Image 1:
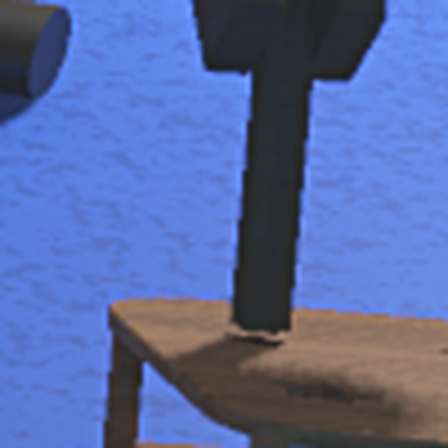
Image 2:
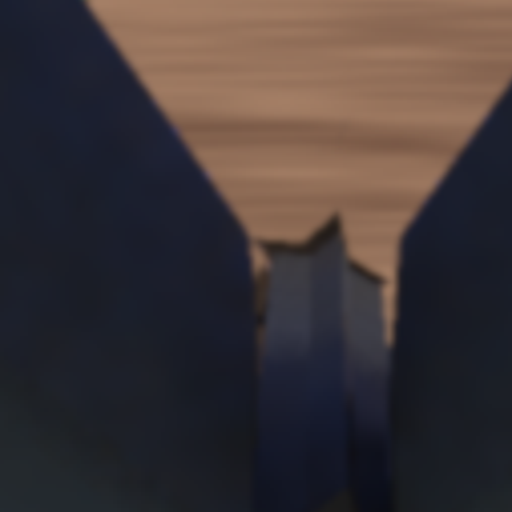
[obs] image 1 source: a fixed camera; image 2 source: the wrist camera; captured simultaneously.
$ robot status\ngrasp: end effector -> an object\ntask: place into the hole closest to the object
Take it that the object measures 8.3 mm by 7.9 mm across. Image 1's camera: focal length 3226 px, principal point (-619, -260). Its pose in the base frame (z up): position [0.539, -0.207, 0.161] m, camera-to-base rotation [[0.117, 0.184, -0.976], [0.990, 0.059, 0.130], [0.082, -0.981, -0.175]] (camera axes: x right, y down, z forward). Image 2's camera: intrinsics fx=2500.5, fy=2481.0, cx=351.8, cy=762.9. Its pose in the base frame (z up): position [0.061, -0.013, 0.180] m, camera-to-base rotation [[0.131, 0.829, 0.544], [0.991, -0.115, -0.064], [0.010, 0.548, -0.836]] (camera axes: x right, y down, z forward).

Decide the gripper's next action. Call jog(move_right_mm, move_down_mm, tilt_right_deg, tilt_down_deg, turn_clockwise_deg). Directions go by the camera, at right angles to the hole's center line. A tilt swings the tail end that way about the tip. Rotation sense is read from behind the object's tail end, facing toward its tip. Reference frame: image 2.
jog(-0.5, -0.1, 0, 0, -1)
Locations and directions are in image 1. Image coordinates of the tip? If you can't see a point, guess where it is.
(259, 329)
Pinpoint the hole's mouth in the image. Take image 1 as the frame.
(254, 340)
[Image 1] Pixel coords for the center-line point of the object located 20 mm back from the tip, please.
(272, 186)
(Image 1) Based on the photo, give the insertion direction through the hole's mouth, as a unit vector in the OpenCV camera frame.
[-0.08, 1.00, 0.02]
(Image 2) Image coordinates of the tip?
(322, 288)
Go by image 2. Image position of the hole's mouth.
(315, 282)
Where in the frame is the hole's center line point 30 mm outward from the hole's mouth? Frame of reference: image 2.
(313, 398)
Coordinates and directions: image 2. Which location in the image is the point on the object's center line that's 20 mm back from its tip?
(321, 363)
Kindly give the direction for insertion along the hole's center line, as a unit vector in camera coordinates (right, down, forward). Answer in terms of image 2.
[-0.01, -0.42, 0.91]
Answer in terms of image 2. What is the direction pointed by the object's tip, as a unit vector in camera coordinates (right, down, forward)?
[-0.01, -0.42, 0.91]
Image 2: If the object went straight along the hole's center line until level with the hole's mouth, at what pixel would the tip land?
(322, 283)
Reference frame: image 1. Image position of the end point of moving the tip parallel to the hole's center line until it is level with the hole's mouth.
(258, 340)
